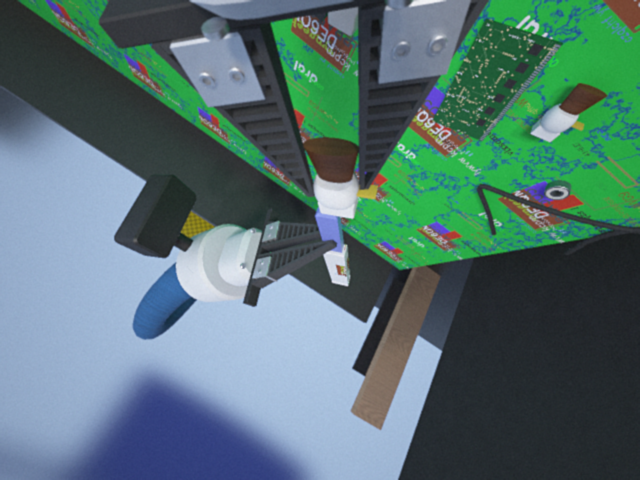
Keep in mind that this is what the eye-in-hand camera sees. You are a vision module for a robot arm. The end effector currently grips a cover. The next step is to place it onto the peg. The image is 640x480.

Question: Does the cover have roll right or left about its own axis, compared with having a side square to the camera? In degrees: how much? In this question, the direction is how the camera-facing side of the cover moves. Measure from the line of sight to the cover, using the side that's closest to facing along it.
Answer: left, 20.8°

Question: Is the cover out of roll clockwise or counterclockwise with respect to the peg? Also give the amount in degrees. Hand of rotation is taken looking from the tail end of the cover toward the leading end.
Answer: clockwise, 0.5°

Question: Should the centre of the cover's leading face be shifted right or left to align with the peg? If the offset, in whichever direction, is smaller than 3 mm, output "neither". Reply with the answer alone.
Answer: left

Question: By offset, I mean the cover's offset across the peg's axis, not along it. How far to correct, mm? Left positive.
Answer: 7.2 mm

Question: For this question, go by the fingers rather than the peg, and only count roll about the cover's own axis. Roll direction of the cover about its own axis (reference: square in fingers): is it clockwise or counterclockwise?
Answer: clockwise

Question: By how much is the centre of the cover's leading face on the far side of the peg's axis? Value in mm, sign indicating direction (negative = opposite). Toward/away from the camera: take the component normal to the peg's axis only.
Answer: -2.6

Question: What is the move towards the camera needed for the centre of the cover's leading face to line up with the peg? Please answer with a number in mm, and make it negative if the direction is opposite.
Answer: -2.6
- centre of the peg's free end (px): (327, 211)
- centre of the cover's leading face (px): (339, 207)
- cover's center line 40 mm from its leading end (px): (331, 155)
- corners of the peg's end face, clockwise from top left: (319, 208), (336, 210), (335, 215), (318, 212)
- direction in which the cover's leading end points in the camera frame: [0.14, 0.42, 0.90]
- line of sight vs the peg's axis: 30.9°
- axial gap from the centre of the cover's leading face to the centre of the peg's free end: 7.3 mm
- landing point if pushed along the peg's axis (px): (340, 213)
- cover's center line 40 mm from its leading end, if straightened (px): (333, 156)
